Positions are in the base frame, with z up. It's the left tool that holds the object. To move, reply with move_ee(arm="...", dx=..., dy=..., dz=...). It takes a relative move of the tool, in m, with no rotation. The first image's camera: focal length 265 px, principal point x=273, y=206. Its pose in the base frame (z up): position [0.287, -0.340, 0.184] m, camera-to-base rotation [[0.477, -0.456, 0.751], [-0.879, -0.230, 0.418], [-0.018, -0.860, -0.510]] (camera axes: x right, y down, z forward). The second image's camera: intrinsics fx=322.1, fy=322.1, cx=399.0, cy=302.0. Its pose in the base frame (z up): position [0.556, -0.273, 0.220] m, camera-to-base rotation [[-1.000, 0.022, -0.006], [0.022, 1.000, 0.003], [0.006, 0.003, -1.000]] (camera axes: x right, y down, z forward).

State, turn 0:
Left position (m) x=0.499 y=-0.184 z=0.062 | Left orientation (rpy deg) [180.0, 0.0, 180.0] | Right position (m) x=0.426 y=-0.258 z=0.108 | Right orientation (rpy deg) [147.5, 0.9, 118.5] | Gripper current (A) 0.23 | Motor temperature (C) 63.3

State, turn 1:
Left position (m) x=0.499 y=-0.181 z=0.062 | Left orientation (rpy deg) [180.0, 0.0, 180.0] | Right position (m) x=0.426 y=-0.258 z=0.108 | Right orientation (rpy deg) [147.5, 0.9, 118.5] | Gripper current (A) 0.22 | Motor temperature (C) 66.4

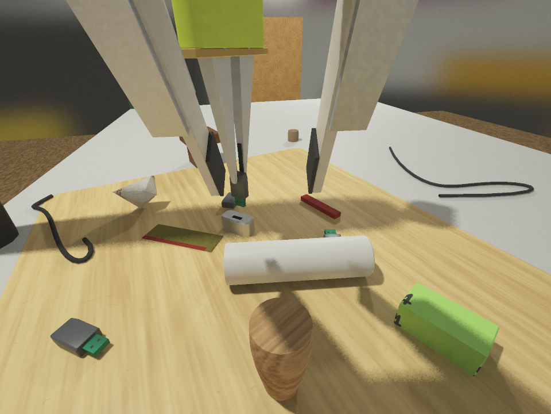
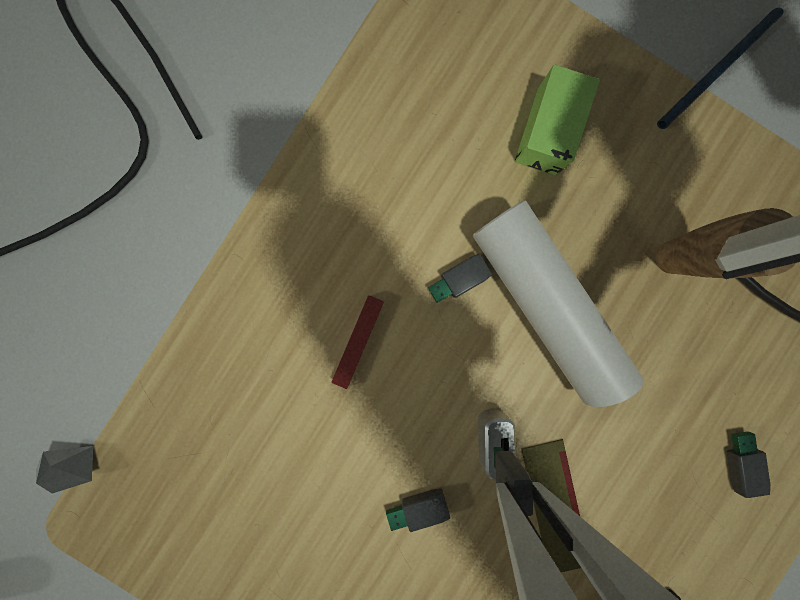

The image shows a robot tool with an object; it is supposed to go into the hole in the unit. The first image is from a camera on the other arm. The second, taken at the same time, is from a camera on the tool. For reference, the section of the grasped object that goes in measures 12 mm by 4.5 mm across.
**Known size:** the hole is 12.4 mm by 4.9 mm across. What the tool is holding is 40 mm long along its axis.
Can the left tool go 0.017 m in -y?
move_ee(arm="left", dx=0.000, dy=-0.017, dz=0.000)
